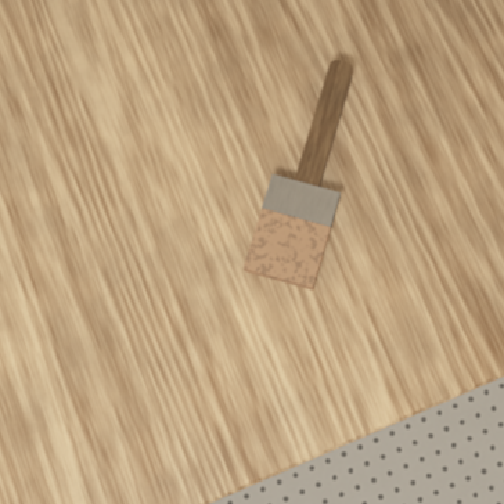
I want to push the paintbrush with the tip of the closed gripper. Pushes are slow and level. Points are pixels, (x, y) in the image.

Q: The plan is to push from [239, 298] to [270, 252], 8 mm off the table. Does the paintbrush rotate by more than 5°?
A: No.
